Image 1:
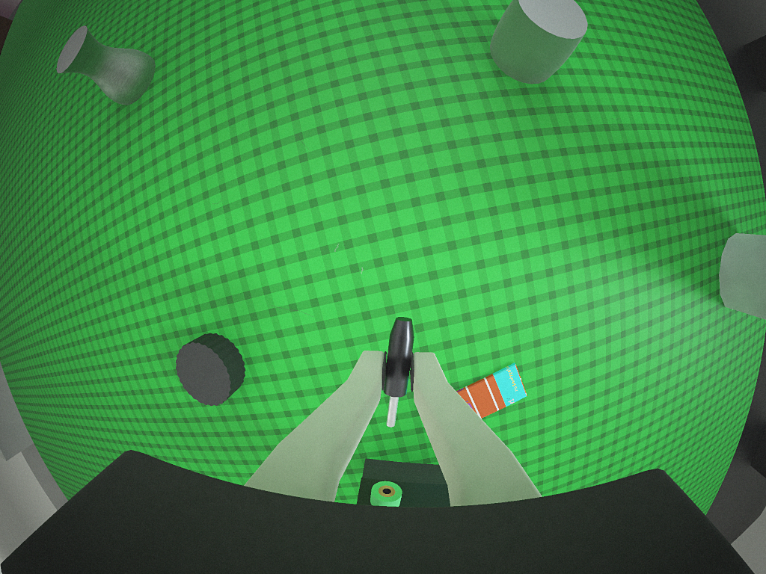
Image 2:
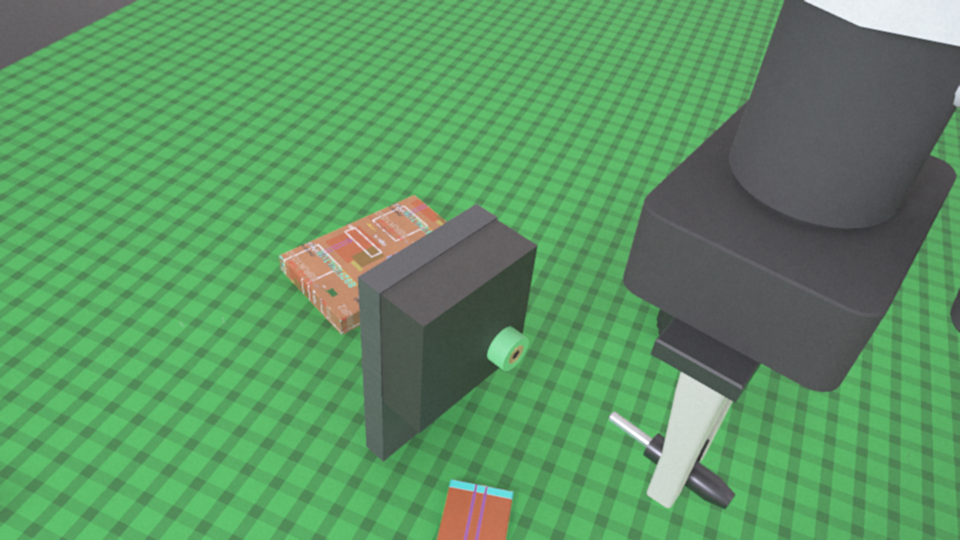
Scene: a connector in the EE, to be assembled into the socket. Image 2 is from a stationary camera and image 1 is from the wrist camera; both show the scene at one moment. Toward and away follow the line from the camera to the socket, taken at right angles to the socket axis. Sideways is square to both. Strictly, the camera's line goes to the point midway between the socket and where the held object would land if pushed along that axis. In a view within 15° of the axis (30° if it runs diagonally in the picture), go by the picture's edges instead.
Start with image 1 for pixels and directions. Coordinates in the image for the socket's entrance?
[386, 491]
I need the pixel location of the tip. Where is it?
[390, 425]
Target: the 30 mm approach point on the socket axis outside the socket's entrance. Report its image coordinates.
[393, 449]
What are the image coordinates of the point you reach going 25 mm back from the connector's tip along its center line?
[396, 377]
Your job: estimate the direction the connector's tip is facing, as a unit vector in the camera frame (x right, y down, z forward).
[-0.10, 0.98, 0.16]
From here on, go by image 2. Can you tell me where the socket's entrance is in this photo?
[516, 354]
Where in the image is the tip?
[610, 415]
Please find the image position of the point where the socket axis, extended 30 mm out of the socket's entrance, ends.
[575, 398]
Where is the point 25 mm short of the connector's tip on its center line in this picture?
[667, 456]
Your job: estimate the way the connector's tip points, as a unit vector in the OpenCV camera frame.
[-0.73, -0.50, 0.45]
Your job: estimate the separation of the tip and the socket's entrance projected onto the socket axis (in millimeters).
44
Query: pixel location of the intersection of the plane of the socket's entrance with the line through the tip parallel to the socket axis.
[521, 349]
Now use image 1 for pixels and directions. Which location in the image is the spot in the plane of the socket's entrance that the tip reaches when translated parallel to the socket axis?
[380, 491]
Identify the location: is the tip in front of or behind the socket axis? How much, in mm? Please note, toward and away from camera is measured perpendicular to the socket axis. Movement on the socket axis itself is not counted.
1 mm in front
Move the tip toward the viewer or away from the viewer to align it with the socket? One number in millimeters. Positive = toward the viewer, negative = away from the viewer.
-1
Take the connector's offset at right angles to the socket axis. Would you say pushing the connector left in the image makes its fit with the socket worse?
Yes
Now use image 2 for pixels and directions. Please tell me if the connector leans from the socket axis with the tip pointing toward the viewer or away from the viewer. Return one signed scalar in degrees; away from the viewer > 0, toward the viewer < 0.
0
